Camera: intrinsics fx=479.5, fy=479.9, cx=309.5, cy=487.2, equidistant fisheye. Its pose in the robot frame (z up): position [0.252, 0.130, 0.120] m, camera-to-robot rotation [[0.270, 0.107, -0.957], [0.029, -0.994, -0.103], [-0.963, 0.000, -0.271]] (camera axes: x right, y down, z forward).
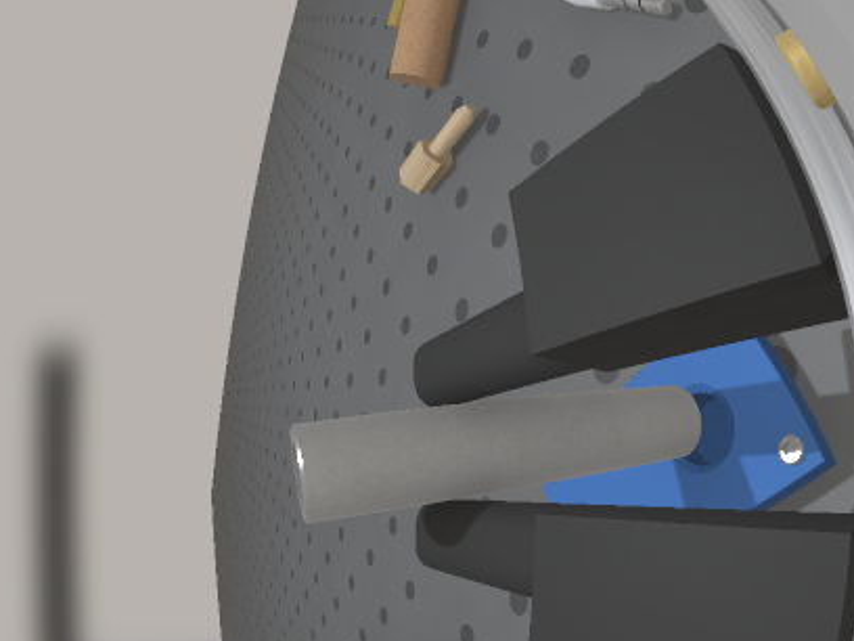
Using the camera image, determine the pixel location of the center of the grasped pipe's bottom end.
(675, 421)
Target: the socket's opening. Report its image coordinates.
(698, 428)
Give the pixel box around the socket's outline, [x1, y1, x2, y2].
[669, 391, 728, 465]
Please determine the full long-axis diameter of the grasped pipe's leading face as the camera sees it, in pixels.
72 px
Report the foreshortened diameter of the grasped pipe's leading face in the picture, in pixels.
49 px
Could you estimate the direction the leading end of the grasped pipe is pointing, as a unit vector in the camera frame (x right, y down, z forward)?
[0.99, -0.15, 0.08]
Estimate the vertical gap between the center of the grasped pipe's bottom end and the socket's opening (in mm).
6 mm
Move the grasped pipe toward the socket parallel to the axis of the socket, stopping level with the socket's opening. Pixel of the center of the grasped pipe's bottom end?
(686, 423)
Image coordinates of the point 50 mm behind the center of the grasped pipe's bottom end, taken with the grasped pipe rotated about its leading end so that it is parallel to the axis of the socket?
(513, 395)
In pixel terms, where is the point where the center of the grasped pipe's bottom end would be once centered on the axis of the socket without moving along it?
(687, 426)
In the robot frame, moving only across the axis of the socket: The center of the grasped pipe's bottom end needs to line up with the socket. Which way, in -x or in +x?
+x
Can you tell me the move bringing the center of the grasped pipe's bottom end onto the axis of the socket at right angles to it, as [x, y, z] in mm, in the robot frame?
[3.3, -0.9, 0.0]
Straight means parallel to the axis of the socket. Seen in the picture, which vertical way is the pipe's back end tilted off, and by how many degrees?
Down, 10.9°
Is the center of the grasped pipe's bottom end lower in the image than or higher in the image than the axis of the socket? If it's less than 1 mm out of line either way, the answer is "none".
none
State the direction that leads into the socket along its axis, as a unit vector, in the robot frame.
[0.00, 0.00, -1.00]
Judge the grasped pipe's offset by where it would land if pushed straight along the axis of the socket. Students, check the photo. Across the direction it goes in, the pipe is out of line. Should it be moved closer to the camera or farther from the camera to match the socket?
Closer
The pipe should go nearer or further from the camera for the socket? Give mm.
Nearer, 3 mm.
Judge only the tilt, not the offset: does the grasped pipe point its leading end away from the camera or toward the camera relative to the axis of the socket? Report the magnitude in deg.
Toward, 8.6 deg
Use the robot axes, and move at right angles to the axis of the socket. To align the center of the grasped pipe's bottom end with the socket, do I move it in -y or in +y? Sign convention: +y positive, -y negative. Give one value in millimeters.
-1
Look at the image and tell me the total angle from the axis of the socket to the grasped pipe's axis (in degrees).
13.8 deg
